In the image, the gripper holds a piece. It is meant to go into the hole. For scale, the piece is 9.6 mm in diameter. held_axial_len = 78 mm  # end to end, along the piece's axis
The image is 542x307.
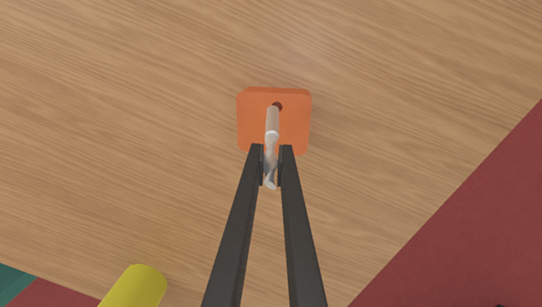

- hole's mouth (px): (276, 107)
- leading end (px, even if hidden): (272, 110)
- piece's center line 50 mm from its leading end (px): (271, 151)
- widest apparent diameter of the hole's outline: 11 px
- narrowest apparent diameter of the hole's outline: 11 px
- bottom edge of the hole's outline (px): (276, 112)
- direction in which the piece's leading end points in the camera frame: [0.03, -0.66, 0.75]
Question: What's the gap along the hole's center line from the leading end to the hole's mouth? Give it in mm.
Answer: Unclear at this size: probably 20 to 43 mm. A closer look would settle it.
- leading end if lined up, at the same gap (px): (273, 115)
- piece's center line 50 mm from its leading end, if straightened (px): (262, 131)
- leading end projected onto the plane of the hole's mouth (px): (276, 102)
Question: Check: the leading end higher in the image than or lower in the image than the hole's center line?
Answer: higher
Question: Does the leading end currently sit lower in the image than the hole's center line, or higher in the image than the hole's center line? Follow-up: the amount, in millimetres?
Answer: higher, 4.3 mm
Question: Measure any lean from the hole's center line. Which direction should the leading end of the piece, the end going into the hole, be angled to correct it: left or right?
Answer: right
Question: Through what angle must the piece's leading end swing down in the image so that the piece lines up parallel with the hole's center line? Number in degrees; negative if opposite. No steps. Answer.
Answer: 17
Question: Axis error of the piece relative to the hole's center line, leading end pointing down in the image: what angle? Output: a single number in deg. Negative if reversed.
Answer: -17
